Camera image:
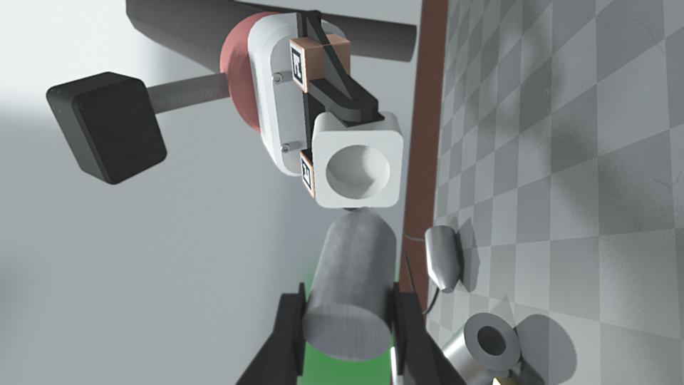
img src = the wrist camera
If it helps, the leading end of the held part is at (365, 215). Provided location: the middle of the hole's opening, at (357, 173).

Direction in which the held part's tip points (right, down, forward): [0.16, -0.56, 0.82]
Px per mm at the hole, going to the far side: 2.4
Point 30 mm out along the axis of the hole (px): (360, 229)
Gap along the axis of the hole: 12.1 mm
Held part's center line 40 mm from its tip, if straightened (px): (373, 316)
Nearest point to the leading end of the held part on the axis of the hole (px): (358, 193)
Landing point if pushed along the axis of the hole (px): (364, 195)
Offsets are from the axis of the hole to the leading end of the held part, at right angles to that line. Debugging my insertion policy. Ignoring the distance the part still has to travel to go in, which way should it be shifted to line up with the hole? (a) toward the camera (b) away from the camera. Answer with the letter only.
a
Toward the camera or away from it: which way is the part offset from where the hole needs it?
Away
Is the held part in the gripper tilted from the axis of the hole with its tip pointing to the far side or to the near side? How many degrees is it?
Far side, 1 degree
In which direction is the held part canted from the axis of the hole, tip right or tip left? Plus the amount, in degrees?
Right, 9 degrees
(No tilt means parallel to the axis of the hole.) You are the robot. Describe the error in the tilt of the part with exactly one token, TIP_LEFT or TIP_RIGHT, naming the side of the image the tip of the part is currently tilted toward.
TIP_RIGHT
